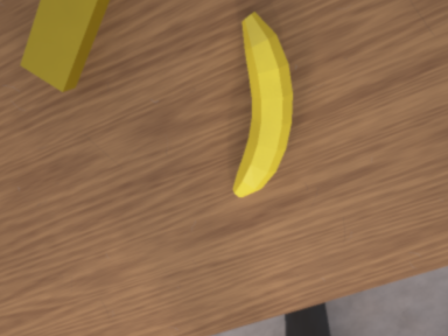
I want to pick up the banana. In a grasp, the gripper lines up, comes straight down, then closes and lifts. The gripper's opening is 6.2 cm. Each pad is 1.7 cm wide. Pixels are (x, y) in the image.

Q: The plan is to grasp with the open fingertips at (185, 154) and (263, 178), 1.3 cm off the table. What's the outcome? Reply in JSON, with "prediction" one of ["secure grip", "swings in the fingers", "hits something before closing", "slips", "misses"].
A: {"prediction": "hits something before closing"}
